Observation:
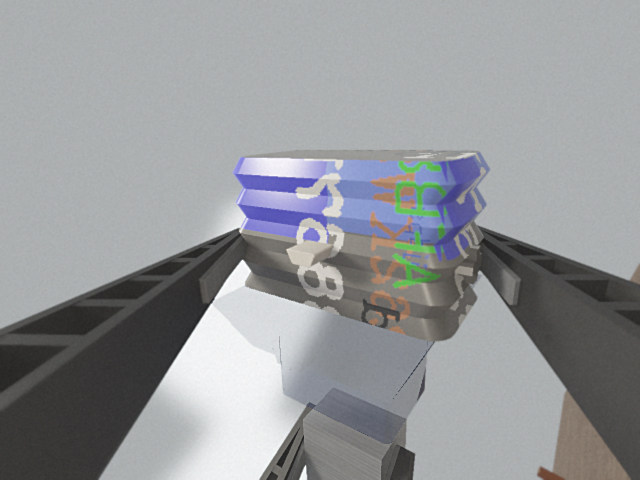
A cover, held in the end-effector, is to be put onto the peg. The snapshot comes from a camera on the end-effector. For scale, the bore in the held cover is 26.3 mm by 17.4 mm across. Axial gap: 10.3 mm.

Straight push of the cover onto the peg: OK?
Yes. It's lined up and straight, so slide it straight on.
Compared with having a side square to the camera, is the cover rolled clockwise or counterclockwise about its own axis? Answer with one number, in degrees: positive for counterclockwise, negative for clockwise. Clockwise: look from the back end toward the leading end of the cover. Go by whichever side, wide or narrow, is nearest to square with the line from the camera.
-30.1
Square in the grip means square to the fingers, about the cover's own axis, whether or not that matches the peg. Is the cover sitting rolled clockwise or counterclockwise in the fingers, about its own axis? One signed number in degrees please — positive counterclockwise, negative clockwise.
-30.2
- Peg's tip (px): [354, 419]
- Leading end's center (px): [353, 390]
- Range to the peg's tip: 12.4 cm
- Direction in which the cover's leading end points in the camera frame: [0.04, 0.95, 0.30]
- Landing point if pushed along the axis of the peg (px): [353, 419]
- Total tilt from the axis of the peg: 0.6 deg
